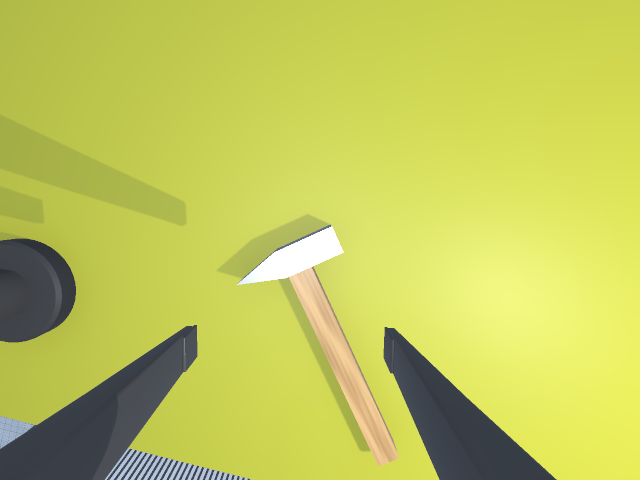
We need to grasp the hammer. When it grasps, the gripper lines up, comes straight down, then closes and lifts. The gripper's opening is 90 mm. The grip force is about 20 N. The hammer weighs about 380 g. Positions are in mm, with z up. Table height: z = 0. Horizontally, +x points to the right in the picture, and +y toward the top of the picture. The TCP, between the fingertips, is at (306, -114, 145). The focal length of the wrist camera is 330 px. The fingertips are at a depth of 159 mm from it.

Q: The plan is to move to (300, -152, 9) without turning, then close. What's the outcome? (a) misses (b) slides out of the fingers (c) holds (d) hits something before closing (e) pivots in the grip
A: c

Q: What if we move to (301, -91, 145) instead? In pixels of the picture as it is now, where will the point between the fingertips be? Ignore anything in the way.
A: (279, 295)

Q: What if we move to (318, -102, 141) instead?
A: (315, 314)

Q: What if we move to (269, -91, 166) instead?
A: (196, 310)

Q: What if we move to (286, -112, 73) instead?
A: (269, 295)

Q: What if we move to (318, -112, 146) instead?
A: (315, 336)

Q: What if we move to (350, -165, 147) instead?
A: (380, 441)

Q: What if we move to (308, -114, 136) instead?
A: (296, 333)

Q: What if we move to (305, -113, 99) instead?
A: (294, 308)
